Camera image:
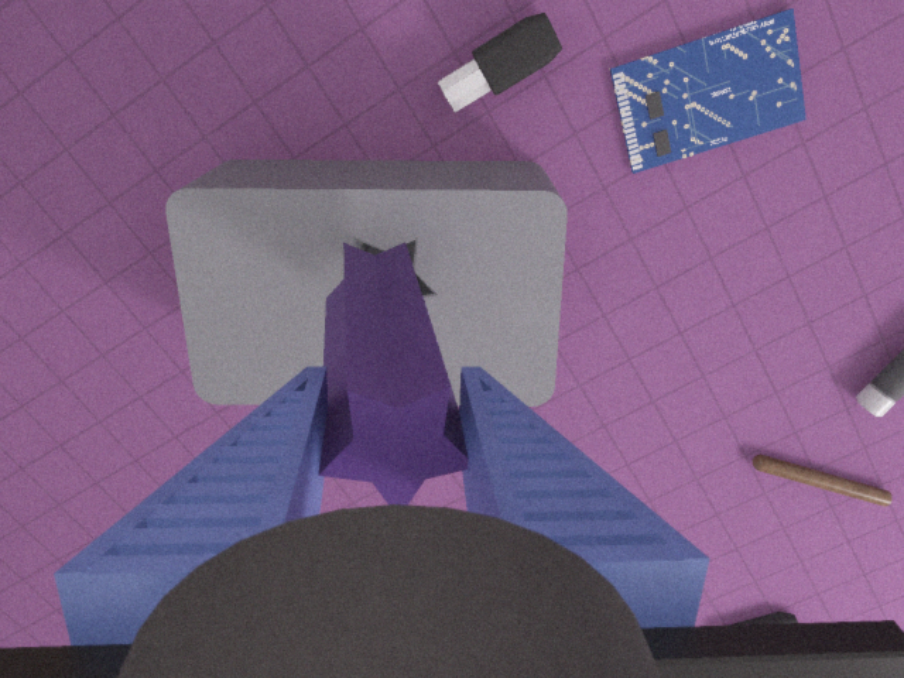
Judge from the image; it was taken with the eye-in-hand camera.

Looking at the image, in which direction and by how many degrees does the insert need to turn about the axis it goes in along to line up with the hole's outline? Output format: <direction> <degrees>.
counterclockwise 2

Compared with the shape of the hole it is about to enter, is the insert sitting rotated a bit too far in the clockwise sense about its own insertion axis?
Yes

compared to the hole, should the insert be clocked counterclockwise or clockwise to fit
counterclockwise

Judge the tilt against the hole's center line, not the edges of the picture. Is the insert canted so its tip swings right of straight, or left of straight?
Left

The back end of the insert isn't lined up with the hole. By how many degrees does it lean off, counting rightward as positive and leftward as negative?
+8°

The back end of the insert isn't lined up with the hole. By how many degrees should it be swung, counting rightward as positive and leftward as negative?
-8°

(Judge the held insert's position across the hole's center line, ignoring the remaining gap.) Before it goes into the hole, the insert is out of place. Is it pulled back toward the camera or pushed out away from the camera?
Pulled back

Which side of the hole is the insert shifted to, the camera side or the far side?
The camera side, 2 mm.

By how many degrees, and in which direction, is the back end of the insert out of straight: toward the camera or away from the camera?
3°, toward the camera

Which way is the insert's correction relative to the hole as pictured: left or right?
Right

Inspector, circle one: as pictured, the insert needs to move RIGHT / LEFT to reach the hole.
Right
